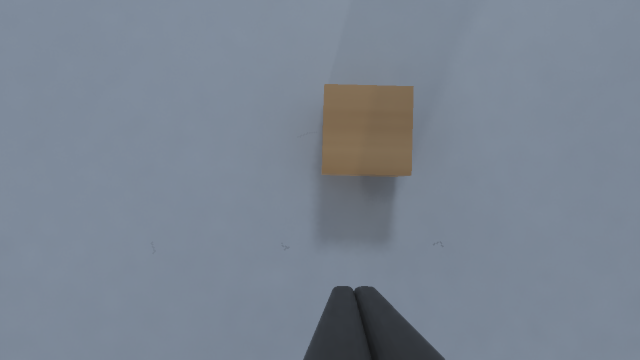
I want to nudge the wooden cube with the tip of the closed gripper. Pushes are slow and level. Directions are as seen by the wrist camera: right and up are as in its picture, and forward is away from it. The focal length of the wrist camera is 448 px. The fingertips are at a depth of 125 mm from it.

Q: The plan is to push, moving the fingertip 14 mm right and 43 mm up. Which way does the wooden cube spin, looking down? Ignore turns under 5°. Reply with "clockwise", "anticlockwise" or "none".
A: anticlockwise
